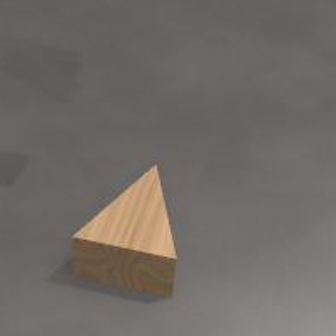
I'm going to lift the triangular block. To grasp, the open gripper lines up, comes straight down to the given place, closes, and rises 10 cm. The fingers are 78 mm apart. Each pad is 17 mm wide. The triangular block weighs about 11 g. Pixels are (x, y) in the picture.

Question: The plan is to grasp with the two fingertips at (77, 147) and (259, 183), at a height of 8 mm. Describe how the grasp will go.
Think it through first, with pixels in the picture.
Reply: Way in: clear.
Between the pads: nothing. They close 7 mm to the side of it.
Answer: The fingers miss it, and close on air.
